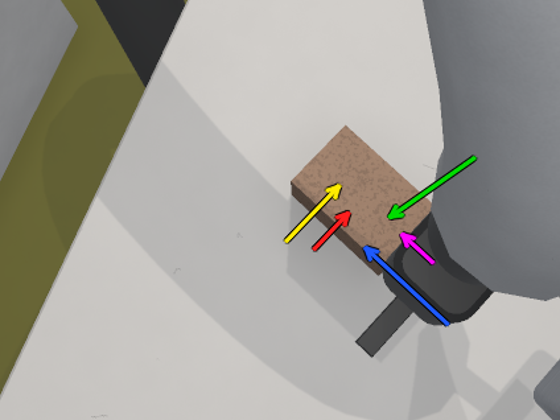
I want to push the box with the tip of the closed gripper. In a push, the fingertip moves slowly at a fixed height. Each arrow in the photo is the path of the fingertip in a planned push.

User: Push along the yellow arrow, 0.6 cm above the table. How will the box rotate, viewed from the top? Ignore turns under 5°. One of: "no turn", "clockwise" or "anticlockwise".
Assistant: clockwise
